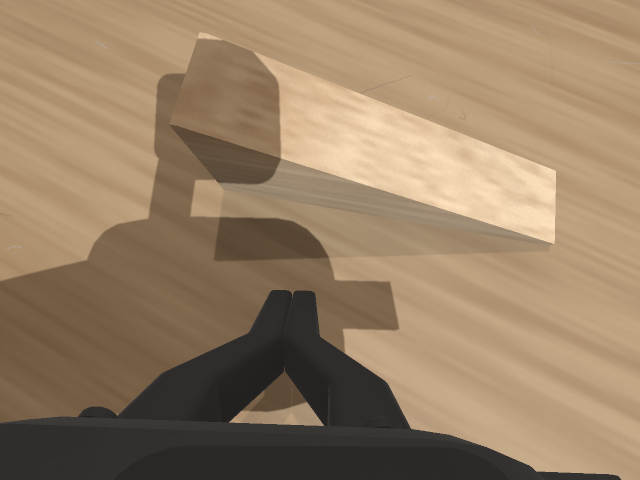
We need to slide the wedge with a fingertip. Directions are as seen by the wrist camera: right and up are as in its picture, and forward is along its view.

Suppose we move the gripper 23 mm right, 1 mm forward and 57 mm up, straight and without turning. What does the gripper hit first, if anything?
The wedge

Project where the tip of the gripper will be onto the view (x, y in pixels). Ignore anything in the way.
(366, 127)

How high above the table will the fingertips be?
23 mm

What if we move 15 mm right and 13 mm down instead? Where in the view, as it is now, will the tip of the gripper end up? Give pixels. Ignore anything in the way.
(340, 351)
